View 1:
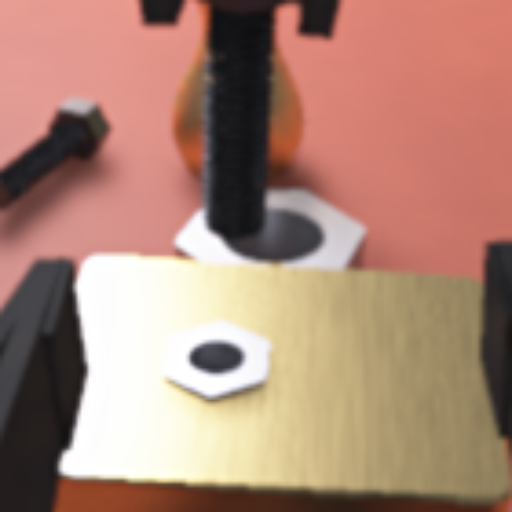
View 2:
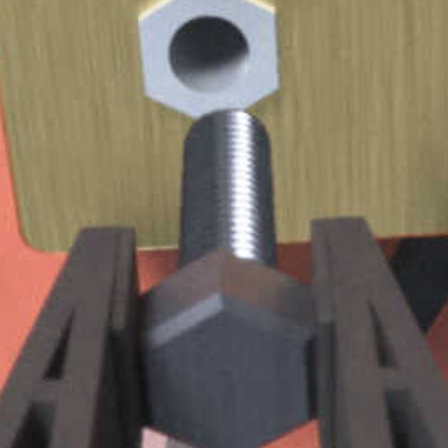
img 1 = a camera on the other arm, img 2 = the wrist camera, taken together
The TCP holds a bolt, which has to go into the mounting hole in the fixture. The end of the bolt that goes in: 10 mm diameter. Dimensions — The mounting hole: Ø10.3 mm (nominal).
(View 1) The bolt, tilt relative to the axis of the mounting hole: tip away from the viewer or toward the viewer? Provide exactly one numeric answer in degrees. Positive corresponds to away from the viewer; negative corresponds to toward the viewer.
1
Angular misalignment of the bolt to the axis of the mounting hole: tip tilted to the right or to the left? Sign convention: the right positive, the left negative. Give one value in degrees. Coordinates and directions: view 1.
-1
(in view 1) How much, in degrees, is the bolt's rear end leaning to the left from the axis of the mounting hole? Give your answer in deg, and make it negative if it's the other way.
-1
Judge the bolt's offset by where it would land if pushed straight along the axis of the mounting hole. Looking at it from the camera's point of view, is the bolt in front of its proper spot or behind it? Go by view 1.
front
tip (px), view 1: (234, 225)
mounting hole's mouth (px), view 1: (216, 357)
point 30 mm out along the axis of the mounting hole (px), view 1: (215, 199)
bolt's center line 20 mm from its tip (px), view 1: (238, 108)
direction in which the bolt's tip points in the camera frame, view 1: [-0.05, 0.76, 0.64]
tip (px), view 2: (227, 146)
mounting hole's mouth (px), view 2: (209, 55)
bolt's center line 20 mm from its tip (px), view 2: (227, 234)
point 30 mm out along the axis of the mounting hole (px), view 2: (199, 157)
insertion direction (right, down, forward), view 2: [0.02, -0.55, 0.84]
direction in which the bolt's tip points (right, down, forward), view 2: [0.00, -0.56, 0.83]
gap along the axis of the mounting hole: 26.1 mm
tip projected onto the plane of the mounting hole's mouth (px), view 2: (232, 59)
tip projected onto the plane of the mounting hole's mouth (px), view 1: (232, 360)
